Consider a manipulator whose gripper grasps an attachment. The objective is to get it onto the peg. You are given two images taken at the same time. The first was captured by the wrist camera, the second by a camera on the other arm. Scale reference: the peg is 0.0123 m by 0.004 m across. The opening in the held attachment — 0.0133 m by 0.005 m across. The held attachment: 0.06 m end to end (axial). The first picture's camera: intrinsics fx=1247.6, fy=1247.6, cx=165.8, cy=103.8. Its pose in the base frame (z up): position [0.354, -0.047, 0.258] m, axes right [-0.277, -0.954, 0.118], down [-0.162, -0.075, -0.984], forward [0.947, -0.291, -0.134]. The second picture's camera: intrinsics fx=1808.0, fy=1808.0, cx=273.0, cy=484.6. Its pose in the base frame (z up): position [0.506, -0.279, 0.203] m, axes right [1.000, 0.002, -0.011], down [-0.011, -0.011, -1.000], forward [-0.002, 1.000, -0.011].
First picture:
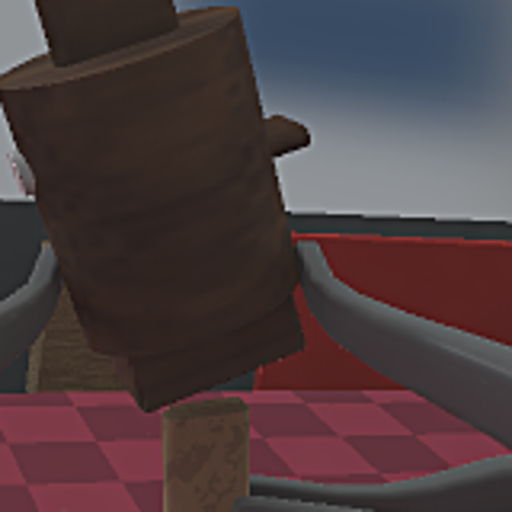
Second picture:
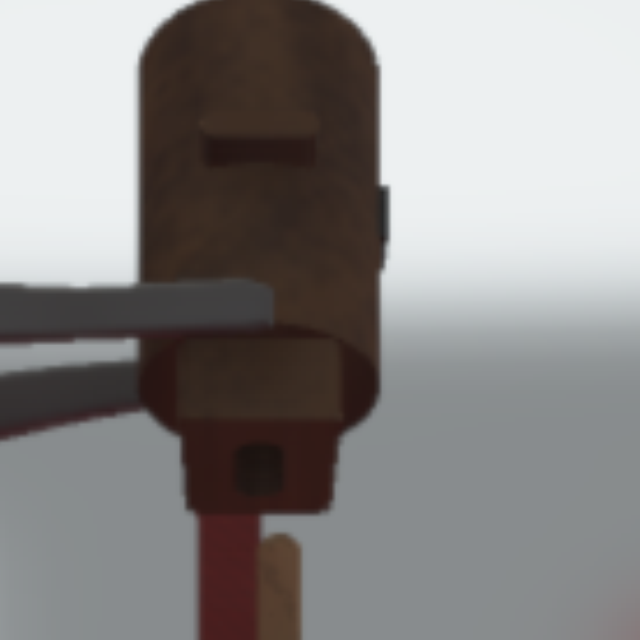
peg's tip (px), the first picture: [205, 403]
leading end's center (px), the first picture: [209, 361]
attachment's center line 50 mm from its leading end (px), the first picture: [105, 4]
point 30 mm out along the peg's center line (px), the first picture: [203, 188]
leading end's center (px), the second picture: [259, 470]
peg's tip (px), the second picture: [278, 539]
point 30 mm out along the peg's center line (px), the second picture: [277, 236]
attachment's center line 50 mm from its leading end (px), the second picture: [258, 42]
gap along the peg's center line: 6.7 mm
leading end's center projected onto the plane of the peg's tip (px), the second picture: [259, 539]
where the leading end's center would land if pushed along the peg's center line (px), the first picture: [210, 408]
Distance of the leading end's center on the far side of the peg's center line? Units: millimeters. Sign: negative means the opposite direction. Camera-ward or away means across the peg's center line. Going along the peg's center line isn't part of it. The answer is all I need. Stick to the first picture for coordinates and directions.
-1.8
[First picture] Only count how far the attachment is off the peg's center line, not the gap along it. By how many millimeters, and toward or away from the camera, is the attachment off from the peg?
1.8 mm toward the camera.
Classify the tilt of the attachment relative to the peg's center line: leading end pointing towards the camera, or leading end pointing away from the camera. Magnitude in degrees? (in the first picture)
away, 5 deg
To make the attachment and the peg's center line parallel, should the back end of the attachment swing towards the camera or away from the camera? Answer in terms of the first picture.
away
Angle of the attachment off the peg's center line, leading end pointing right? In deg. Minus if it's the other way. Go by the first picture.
14
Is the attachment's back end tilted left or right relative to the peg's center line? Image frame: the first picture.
left
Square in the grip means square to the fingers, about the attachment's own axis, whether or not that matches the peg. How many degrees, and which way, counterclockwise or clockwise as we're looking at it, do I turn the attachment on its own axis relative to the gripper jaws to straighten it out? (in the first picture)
18 degrees clockwise
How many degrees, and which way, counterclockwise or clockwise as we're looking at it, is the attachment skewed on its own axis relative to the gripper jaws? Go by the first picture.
18 degrees counterclockwise
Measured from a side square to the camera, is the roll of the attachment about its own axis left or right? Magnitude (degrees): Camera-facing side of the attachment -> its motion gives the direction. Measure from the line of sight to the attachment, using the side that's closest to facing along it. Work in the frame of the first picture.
right, 13 deg
